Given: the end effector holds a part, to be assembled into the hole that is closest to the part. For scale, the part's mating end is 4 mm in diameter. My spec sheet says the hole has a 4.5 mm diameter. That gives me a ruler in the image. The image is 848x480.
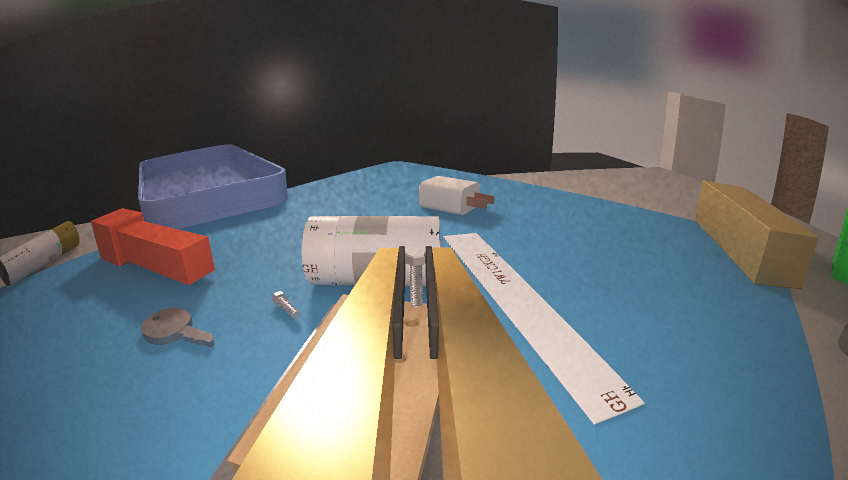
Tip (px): [416, 304]
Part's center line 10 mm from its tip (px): [416, 277]
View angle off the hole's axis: 56°
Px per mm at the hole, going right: 2.9
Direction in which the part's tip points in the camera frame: [0.01, 0.92, 0.38]
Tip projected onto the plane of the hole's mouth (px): [416, 327]
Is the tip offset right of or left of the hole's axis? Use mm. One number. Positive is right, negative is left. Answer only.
1
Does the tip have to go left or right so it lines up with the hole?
Left
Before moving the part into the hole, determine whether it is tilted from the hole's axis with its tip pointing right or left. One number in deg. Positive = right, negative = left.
0
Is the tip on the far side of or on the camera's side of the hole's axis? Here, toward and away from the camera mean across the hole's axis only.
Camera's side
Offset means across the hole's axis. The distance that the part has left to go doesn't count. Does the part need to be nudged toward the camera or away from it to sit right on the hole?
Away from it
